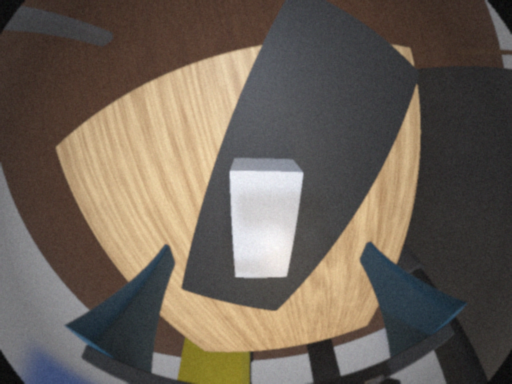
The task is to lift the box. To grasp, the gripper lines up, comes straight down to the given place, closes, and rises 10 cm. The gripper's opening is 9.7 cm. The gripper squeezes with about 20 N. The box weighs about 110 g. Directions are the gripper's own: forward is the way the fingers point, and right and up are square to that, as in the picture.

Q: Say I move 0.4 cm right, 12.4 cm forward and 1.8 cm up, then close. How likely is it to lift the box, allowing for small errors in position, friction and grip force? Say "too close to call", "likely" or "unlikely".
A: too close to call

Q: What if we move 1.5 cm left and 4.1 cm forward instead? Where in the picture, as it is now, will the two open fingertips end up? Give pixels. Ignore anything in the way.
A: (173, 211) and (316, 212)

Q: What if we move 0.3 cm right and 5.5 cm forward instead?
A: (202, 202) and (332, 202)

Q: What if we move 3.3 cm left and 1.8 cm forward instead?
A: (136, 229) and (298, 234)

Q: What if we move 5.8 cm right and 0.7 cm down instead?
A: (290, 267) and (421, 247)

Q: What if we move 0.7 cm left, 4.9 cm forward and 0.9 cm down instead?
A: (189, 216) and (320, 217)

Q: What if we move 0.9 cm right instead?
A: (188, 255) and (374, 249)

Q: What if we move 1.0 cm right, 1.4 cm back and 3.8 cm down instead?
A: (200, 318) and (362, 307)

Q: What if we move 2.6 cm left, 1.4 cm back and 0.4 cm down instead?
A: (122, 272) and (325, 282)
